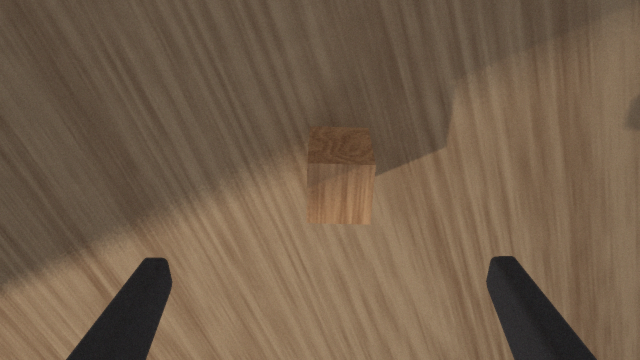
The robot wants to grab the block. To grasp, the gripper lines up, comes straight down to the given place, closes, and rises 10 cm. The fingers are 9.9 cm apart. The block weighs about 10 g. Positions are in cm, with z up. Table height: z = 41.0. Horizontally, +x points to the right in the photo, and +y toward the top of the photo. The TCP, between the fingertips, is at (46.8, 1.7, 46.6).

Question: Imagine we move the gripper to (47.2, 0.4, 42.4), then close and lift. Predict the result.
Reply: The fingers miss it, and close on air.

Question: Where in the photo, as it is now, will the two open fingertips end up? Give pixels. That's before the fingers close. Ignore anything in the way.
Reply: (215, 228) and (461, 227)

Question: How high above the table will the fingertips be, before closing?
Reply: 1.4 cm

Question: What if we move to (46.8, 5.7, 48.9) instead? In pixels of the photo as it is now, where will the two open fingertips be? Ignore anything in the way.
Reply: (113, 204) and (550, 202)
